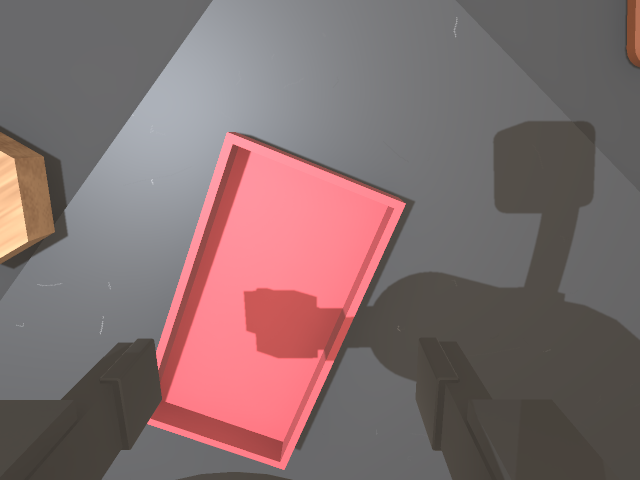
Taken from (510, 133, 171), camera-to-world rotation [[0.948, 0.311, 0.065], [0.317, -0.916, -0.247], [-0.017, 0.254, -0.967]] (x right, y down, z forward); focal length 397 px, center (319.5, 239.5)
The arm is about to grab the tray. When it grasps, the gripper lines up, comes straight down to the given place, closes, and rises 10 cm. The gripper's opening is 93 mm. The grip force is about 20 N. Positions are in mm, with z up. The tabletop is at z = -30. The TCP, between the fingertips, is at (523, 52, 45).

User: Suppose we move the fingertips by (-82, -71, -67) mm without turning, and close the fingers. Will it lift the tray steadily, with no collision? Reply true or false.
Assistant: true

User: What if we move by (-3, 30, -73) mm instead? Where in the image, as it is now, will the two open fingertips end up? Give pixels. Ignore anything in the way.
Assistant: (223, 241) and (402, 239)
